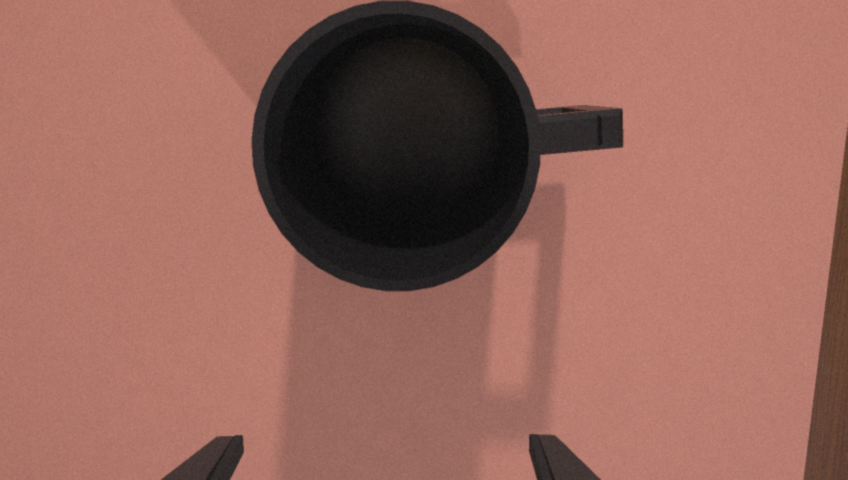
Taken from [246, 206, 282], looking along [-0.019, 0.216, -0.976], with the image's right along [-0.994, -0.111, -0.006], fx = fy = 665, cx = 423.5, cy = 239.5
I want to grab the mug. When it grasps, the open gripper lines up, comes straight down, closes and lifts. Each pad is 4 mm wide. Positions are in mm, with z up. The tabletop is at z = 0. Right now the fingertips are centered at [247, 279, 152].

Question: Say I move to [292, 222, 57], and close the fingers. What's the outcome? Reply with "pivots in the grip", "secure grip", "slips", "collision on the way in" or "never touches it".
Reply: secure grip

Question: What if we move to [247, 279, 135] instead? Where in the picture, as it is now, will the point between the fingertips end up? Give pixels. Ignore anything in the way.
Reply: [391, 407]

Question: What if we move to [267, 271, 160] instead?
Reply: [287, 415]
